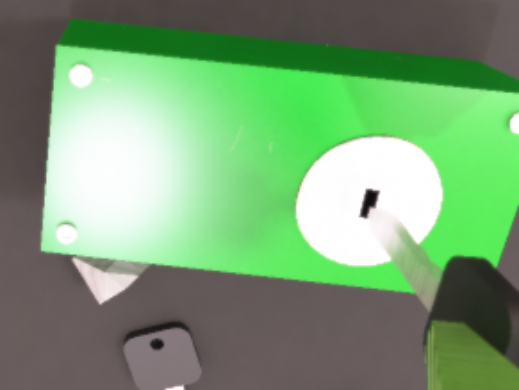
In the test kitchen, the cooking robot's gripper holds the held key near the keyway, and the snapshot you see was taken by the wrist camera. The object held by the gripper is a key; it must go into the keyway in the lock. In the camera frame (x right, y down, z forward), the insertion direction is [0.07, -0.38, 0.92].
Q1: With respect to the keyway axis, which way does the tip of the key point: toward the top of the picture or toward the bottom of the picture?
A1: up
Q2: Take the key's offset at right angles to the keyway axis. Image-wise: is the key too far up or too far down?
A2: Too far up
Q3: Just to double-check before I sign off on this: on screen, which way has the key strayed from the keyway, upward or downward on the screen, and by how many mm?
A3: Upward, 1 mm
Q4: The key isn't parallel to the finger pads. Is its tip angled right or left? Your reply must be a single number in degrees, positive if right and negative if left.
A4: -3.3
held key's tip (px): (375, 212)
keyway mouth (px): (369, 204)
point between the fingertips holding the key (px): (471, 336)
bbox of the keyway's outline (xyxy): [357, 188, 380, 219]
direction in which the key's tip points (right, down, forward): [0.02, -0.42, 0.91]
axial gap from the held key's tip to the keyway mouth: 6 mm
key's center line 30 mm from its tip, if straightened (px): (431, 284)
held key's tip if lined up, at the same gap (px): (378, 216)
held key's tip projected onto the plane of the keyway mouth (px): (366, 200)
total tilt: 3.7°
